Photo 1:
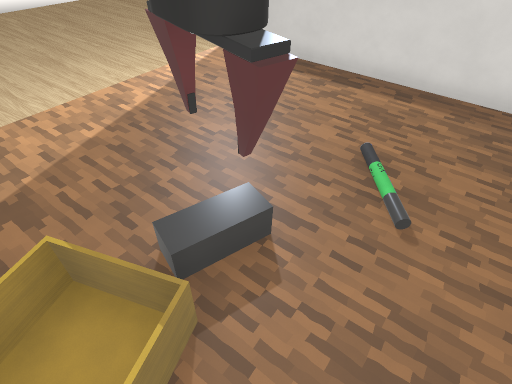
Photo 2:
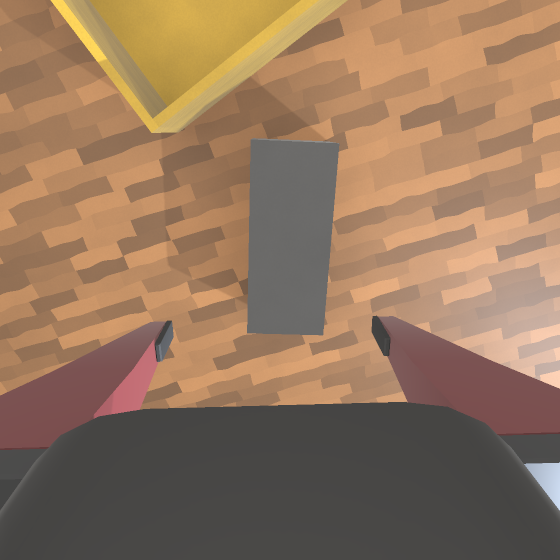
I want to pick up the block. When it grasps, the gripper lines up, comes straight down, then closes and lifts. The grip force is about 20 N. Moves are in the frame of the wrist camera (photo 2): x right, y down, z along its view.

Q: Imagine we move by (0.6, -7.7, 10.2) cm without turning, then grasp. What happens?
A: It's held firmly, and lifts cleanly.
